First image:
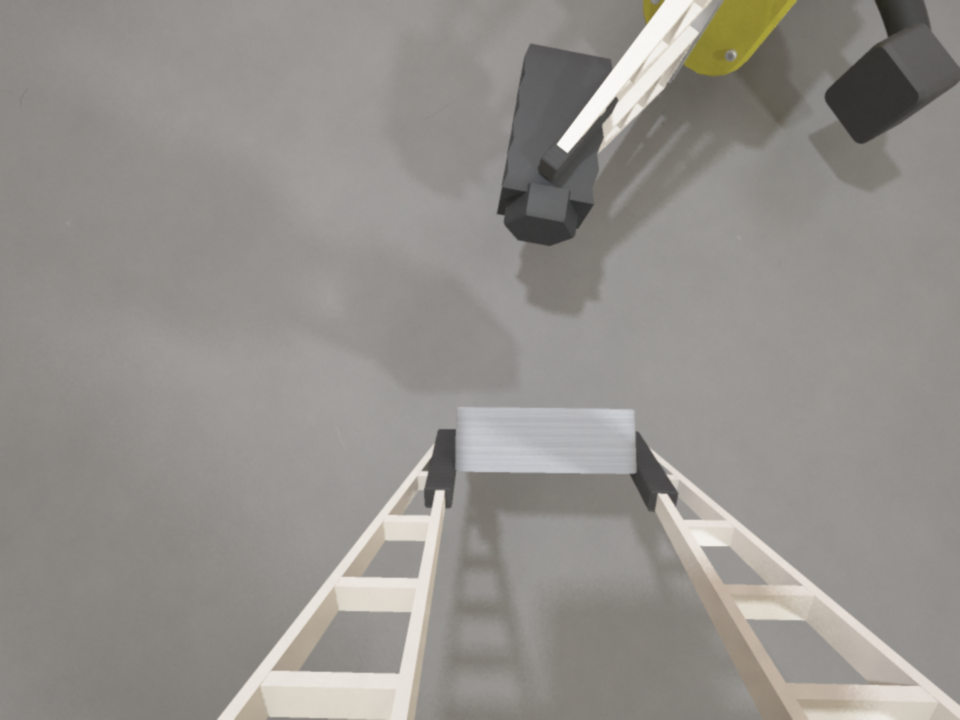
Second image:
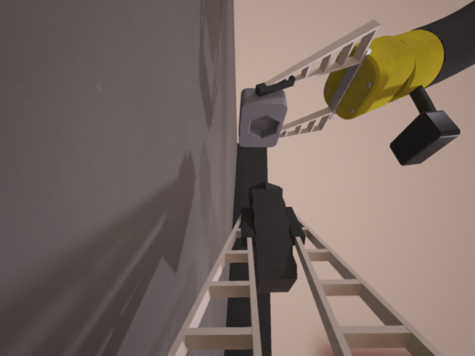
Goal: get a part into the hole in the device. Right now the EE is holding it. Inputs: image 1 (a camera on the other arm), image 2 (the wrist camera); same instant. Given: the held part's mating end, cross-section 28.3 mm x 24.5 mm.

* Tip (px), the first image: (538, 231)
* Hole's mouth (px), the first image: (542, 409)
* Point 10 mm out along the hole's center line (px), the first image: (542, 380)
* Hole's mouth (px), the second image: (263, 127)
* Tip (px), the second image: (264, 192)
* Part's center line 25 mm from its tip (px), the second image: (267, 220)
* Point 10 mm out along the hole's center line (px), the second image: (264, 135)
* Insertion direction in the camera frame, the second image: [-0.01, -0.86, 0.50]
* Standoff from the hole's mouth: 67.9 mm
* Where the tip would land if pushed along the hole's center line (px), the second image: (258, 128)
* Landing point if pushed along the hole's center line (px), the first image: (540, 409)

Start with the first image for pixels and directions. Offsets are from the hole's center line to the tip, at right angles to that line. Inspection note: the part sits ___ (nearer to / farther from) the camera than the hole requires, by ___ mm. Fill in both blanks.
Farther from, 4.5 mm

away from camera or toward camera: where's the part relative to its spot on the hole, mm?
away from camera, 4.5 mm

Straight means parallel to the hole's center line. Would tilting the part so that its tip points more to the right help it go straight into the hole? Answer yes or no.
yes

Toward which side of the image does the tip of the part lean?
Left

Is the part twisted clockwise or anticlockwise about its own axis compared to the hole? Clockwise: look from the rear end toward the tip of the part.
Anticlockwise

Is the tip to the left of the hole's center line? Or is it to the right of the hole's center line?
Left

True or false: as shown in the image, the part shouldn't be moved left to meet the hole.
True
